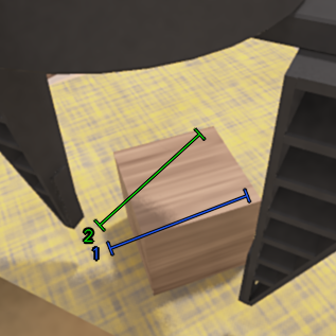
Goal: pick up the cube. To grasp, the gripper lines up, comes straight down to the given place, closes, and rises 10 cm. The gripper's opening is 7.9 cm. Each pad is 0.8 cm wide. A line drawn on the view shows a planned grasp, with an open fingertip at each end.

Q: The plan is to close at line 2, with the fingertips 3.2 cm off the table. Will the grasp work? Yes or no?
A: No
